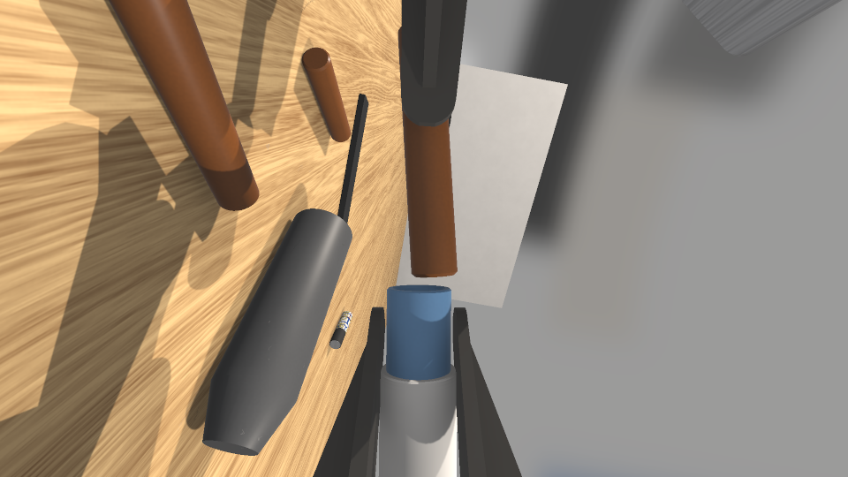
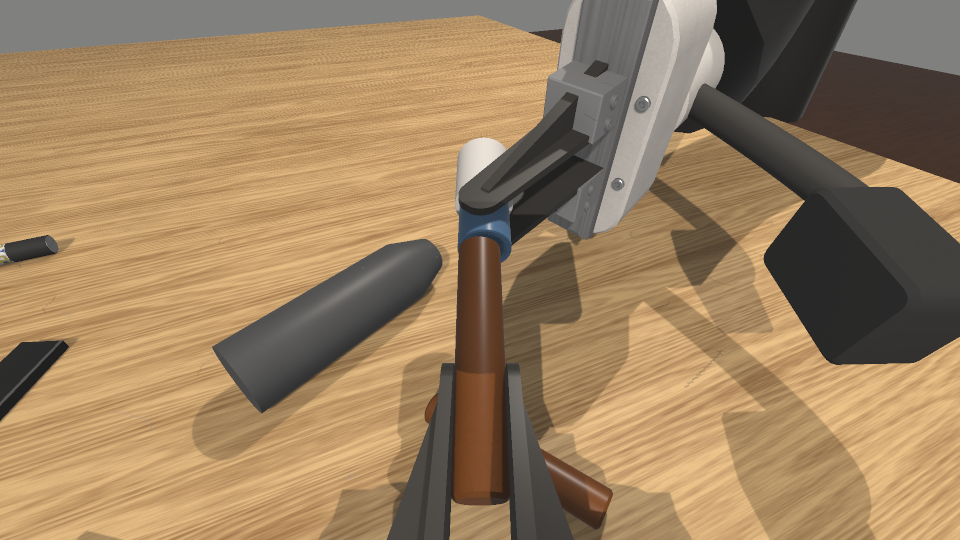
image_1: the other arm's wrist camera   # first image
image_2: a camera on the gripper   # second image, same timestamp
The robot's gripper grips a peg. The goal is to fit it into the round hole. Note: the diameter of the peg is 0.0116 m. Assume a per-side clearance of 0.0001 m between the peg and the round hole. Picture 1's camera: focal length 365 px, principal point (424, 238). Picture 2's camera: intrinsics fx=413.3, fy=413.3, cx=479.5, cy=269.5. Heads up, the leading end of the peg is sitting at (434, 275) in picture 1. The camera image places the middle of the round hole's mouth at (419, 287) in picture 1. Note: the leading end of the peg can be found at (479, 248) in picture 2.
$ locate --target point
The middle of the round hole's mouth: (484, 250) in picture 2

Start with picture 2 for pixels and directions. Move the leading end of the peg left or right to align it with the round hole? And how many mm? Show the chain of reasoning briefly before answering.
Tip at (479, 248), round hole at (484, 250)
Gap along the axis ≈ 2.9 mm
Pushed straight in, it lands at (479, 240)
Its miss has a component of 5.2 px left
Scale that way ≈ 3.48 px/mm
Offset = 5.2 / 3.48 = 1.5 mm
Answer: right, 1.5 mm

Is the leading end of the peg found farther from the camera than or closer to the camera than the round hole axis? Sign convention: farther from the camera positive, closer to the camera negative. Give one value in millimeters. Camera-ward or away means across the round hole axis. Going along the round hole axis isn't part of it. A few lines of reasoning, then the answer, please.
Picture 2: tip at (479, 248), round hole at (484, 250)
Picture 1: tip at (434, 275), round hole at (419, 287)
Let g be the gap along the axis, d the offset away from picture 2's camera, and s the offset to the right in picture 2
s ≈ -1.5 mm
In picture 2 it looks -0.6 mm out along the axis: 0.72 g + 0.69 d + 0.01 s = -0.6
In picture 1 it looks 3.9 mm across the axis (right is positive): -1.0 d + 0.01 s = 3.9
Solving: g = 2.9 mm, d = -3.9 mm
Answer: -3.9

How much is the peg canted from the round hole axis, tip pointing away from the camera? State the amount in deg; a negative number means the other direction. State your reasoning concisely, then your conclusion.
If it were straight, the peg would be seen about 46° from end-on
It's seen about 50° from end-on
Its back end leans 50 - 46 = 4° farther from the camera, so its tip points closer to the camera
Answer: -4

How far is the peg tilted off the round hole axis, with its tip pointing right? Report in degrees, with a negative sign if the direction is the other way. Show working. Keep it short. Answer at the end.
Tip at (479, 248)
50 mm back along its center line: (480, 433)
If it were straight, that would be at (479, 428)
The difference has a component of 0.7 px right
At about 4.93 px/mm, that's 0.7 / 4.93 = 0.1 mm
Its back end leans asin(0.1 / 50) = 0° that way
Answer: 0
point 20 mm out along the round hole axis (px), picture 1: (419, 206)
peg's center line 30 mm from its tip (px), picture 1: (427, 156)
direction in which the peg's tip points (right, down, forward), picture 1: [0.06, 1.00, -0.02]
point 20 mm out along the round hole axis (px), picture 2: (485, 306)
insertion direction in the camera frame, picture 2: [0.00, -0.76, 0.66]
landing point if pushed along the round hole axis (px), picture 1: (434, 287)
